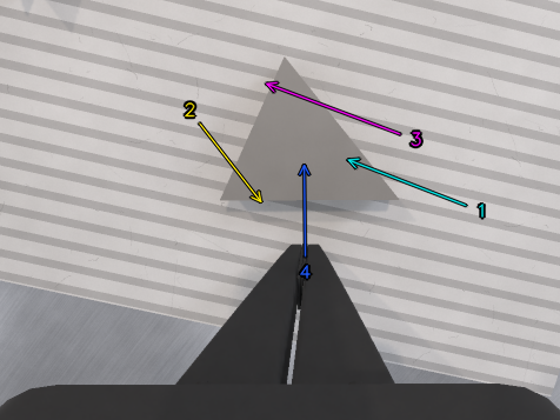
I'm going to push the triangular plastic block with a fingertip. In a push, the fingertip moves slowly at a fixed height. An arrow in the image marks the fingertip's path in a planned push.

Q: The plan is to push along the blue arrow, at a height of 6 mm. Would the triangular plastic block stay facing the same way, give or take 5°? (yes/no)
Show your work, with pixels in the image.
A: The push goes from (305, 256) to (304, 165).
In the image, it goes mostly up.
The center of mass is at (302, 151).
The push's line passes through the center of mass.
Pushing up, through the center of mass, slides it with almost no turn.
Answer: yes
